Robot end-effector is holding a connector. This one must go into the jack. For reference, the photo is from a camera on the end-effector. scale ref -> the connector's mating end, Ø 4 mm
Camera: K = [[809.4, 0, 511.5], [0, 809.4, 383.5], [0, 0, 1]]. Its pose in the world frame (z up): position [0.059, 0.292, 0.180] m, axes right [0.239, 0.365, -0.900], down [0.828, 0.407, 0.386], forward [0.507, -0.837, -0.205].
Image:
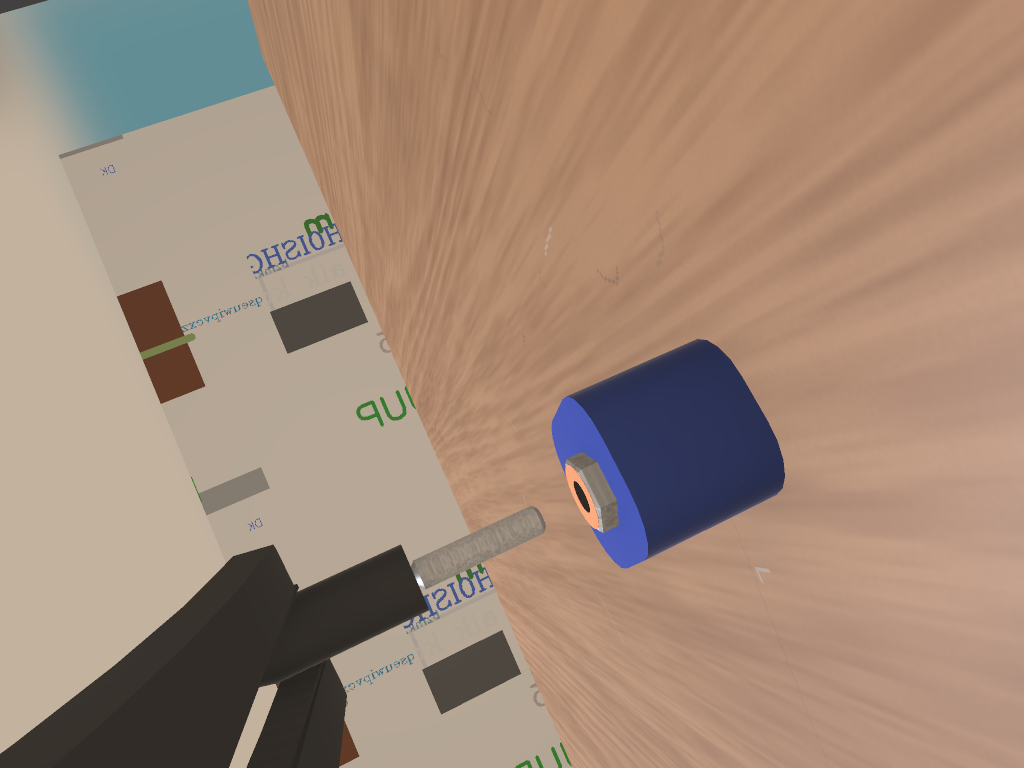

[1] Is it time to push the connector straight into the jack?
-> Yes. It's lined up and straight, so slide it straight in.

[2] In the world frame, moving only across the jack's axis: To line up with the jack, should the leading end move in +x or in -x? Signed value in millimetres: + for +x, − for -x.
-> -0.1

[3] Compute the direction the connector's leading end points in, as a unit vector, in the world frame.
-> [0.00, 0.00, -1.00]

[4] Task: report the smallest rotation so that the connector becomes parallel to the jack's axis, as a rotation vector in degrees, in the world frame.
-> [0, 0, 0]

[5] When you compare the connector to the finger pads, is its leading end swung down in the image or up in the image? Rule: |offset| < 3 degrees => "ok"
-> ok

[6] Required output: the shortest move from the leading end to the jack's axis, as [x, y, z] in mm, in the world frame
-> [-0.1, -0.3, 0.0]

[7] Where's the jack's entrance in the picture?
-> (582, 496)

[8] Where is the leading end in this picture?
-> (541, 517)

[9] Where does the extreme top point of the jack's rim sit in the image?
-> (574, 480)

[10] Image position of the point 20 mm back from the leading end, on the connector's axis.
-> (400, 583)

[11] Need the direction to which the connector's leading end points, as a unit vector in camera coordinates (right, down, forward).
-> [0.90, -0.39, 0.20]

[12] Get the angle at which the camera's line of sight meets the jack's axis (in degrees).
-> 77

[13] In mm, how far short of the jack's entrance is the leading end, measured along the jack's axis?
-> 6.3 mm

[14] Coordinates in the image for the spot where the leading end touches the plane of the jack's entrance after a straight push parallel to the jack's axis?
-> (582, 498)

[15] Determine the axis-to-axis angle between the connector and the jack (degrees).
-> 0
